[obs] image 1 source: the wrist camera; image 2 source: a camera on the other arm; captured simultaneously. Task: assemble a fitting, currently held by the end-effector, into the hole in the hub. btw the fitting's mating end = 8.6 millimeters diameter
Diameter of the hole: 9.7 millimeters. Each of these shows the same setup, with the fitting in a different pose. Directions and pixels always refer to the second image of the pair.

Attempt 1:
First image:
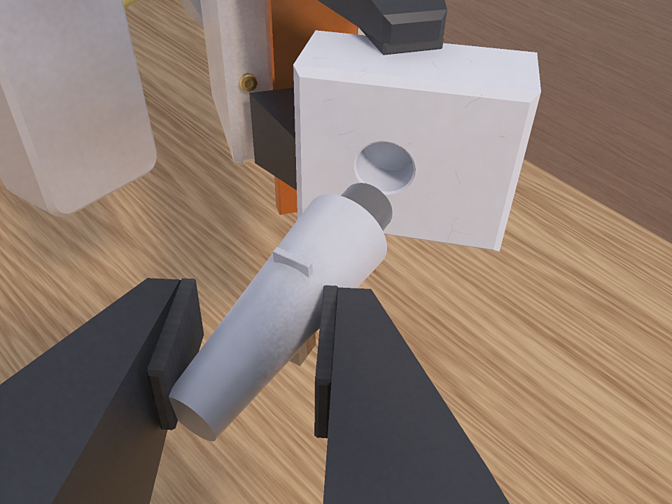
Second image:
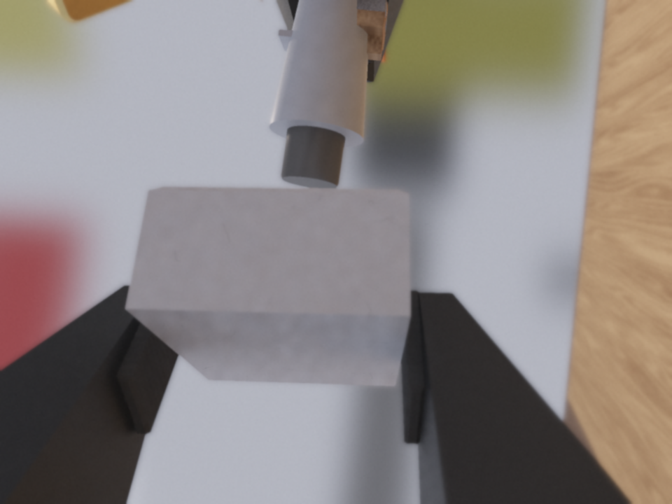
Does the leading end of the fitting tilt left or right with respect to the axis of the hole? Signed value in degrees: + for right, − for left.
-4
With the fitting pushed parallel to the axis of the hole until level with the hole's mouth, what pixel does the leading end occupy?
(305, 235)

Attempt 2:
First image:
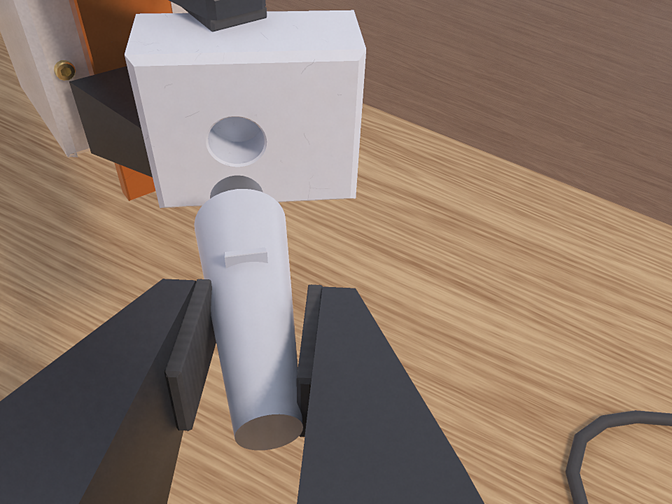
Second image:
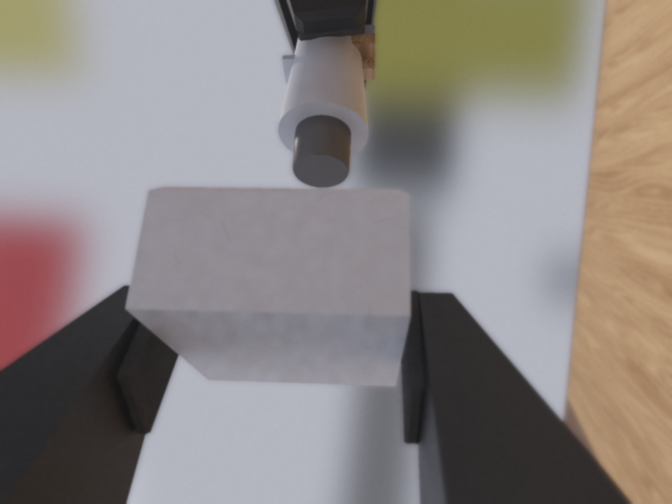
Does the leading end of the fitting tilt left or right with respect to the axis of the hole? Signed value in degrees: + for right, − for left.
0
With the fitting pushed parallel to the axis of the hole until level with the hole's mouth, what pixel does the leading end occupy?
(316, 238)

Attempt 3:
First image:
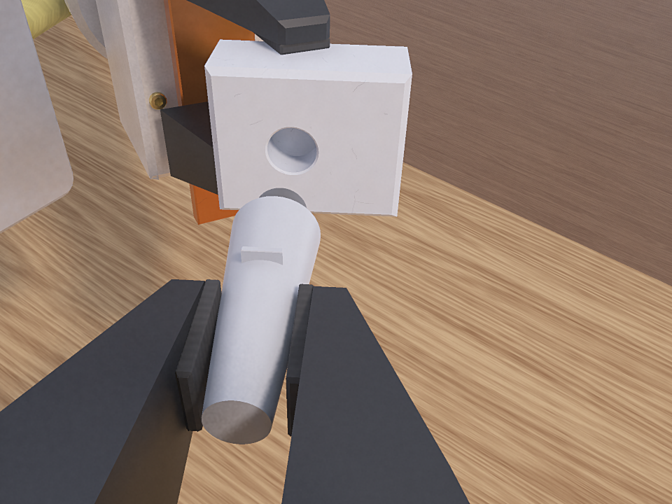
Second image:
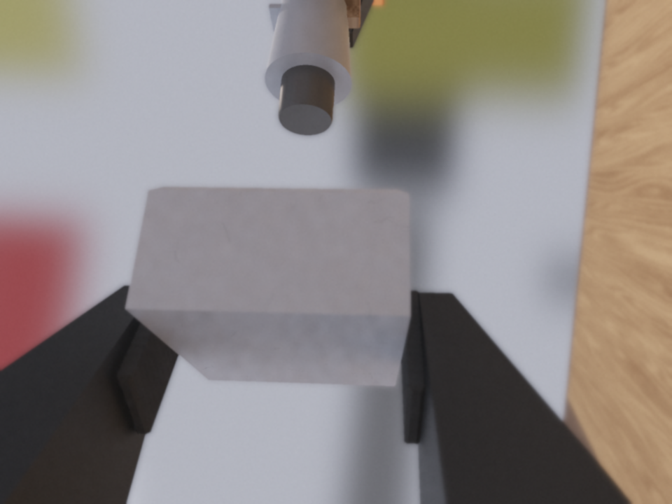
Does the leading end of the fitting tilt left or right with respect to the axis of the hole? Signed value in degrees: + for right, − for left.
0
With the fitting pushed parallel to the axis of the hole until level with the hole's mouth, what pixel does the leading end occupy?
(296, 238)

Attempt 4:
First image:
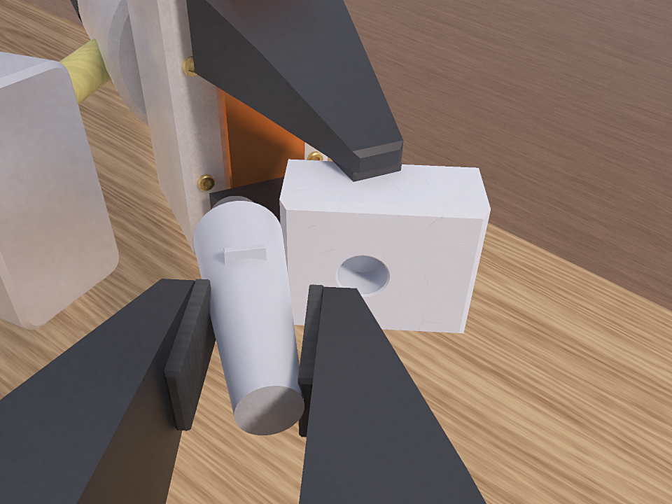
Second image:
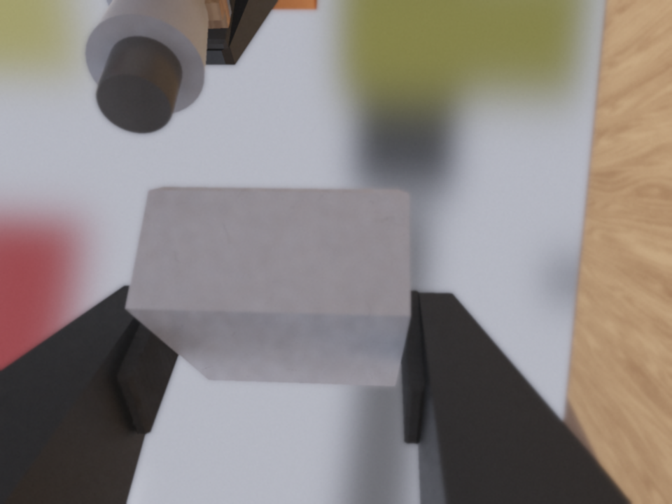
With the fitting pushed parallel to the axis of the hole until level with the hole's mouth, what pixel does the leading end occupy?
(124, 149)

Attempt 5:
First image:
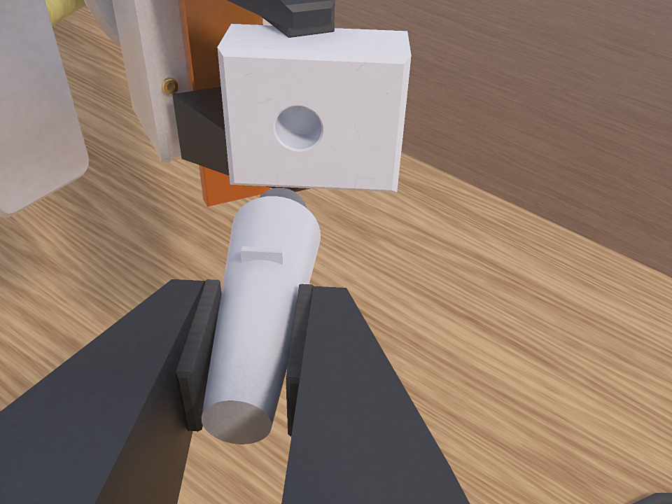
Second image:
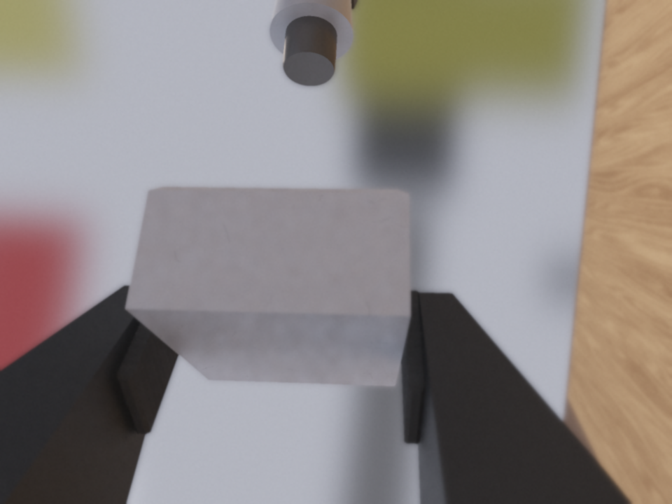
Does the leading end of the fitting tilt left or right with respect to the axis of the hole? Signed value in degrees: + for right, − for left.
0
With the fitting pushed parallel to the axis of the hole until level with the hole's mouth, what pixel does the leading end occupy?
(296, 238)

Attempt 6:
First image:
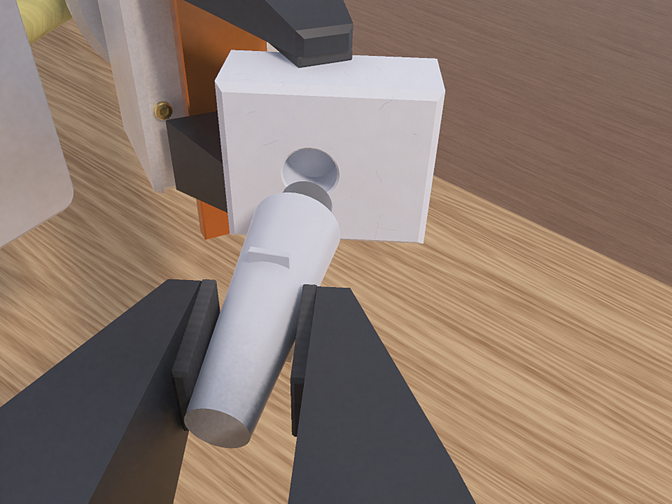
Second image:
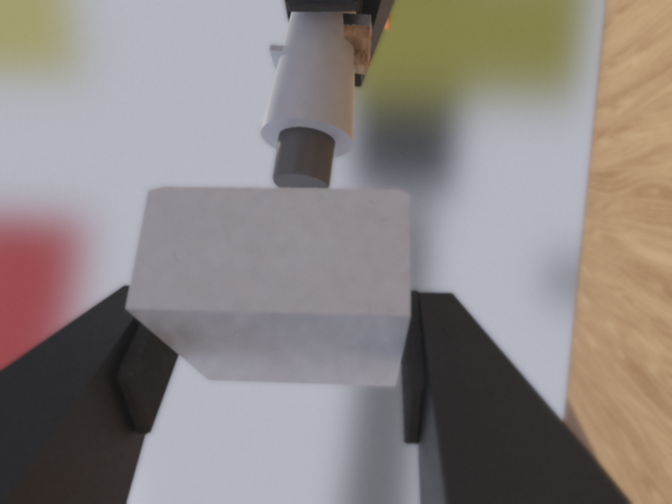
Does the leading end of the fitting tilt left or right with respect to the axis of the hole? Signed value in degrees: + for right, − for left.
-3
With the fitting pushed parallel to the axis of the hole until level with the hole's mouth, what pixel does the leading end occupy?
(296, 239)
